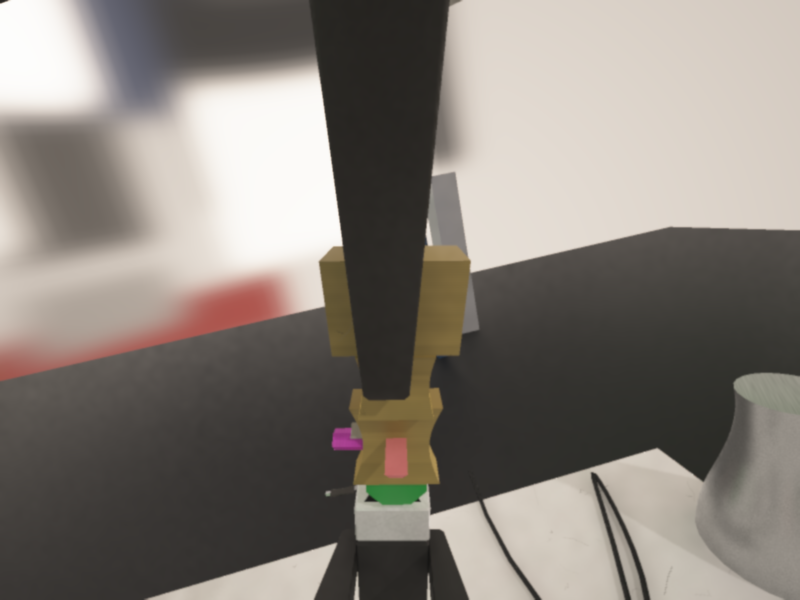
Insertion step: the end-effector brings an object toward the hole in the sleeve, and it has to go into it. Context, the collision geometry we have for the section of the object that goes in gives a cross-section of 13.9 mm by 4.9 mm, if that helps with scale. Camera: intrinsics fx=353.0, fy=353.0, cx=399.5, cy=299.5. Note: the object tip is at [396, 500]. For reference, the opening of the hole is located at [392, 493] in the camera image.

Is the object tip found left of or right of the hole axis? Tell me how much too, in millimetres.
right, 1.0 mm
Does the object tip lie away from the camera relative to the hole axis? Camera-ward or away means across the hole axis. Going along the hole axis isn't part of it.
no
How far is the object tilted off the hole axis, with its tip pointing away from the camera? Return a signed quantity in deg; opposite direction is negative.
2
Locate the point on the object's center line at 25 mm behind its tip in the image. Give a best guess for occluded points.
[396, 412]
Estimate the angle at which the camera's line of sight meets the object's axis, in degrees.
42°
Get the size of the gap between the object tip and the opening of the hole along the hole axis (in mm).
2.3 mm
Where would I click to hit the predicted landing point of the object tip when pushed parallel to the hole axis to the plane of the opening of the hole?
[396, 508]
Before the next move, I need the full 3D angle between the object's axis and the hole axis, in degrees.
2°
